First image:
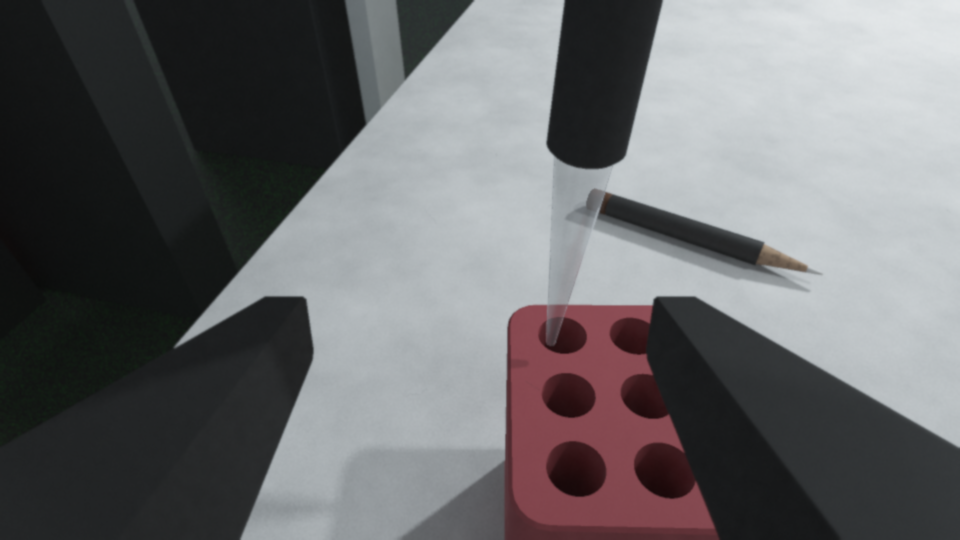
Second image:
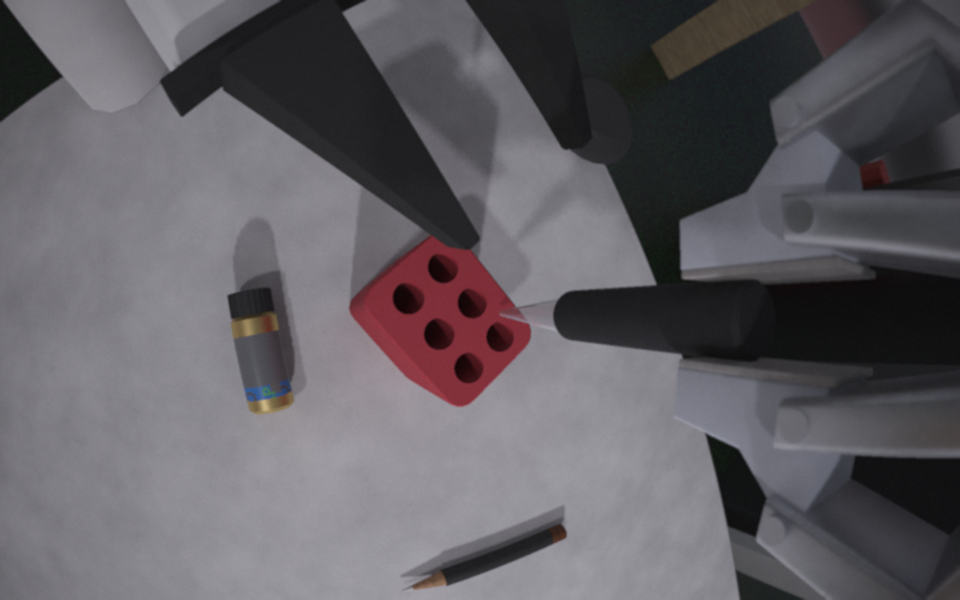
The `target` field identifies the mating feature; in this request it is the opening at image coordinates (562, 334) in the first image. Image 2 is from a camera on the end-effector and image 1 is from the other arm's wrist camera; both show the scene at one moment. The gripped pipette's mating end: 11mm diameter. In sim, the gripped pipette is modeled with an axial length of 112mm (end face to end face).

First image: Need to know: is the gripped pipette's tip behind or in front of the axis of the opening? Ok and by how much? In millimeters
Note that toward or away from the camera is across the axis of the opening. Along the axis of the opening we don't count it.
9.8 mm in front
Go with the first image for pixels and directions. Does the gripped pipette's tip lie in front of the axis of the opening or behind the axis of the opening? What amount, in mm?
9.8 mm in front
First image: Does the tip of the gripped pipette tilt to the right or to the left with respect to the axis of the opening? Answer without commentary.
left
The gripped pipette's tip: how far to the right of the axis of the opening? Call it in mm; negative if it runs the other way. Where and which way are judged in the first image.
-2.7
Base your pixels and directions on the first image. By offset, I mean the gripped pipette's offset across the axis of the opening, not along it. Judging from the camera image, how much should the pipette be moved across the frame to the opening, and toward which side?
2.7 mm toward the right
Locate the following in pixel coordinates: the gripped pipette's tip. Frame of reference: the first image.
[550, 342]
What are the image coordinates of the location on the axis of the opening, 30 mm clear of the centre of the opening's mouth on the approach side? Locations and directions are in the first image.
[572, 245]
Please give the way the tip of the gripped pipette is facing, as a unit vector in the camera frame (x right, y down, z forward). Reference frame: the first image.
[-0.03, 0.74, 0.68]
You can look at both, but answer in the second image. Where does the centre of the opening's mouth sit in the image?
[500, 336]
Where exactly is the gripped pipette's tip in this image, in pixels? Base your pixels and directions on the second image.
[501, 312]
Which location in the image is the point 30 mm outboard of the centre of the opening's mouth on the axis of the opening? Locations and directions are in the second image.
[536, 339]
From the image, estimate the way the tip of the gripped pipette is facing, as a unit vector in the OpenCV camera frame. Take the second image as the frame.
[-0.34, 0.01, 0.94]
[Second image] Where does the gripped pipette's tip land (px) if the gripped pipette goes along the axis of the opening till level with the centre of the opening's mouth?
[493, 313]
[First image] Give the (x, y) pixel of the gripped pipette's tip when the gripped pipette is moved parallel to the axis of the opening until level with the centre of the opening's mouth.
[548, 363]
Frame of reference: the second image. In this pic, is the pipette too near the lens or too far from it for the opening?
Too near
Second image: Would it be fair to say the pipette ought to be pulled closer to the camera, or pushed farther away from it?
pushed
